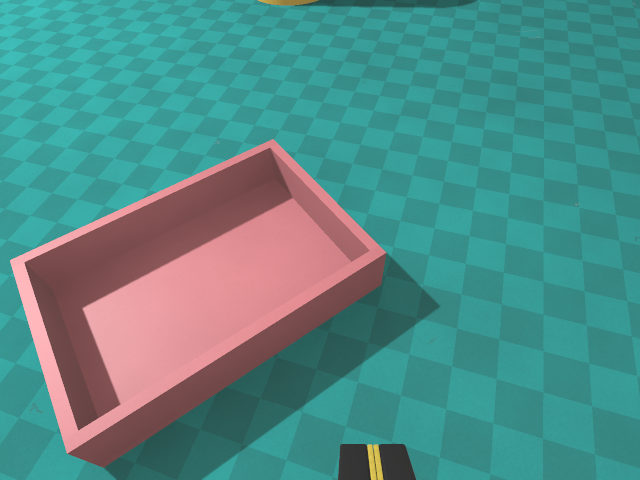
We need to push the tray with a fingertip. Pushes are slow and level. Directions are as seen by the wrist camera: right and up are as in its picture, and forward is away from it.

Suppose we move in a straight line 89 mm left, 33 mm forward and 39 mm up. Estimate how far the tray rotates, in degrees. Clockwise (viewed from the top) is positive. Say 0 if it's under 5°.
42

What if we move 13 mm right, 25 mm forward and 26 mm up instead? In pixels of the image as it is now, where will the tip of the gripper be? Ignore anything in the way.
(401, 354)

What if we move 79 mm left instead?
(78, 477)

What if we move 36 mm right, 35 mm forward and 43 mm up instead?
(461, 299)
